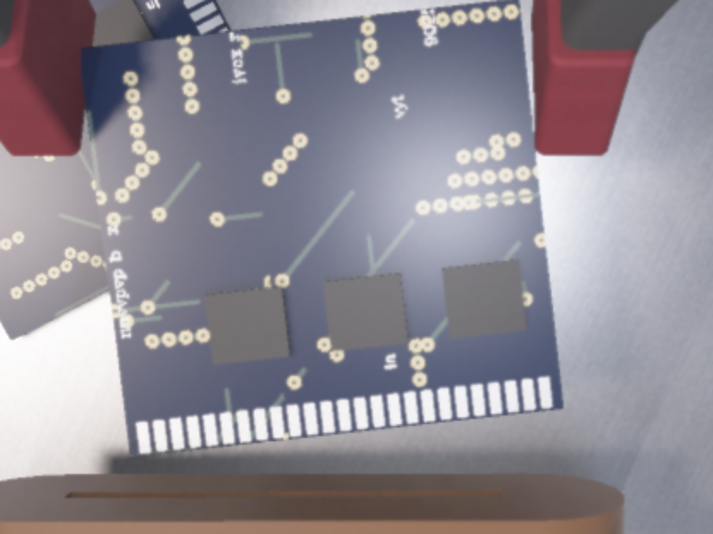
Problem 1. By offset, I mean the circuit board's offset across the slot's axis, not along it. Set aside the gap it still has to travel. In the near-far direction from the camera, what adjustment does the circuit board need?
Move it farther from the camera.
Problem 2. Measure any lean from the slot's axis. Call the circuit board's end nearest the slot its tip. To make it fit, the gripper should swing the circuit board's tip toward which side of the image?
Left
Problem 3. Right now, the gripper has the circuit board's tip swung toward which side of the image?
Right
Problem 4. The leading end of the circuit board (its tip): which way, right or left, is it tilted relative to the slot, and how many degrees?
Right, 6.3°
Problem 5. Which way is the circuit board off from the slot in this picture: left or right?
right
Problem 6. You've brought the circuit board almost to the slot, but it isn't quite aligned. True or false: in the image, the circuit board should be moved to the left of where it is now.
True
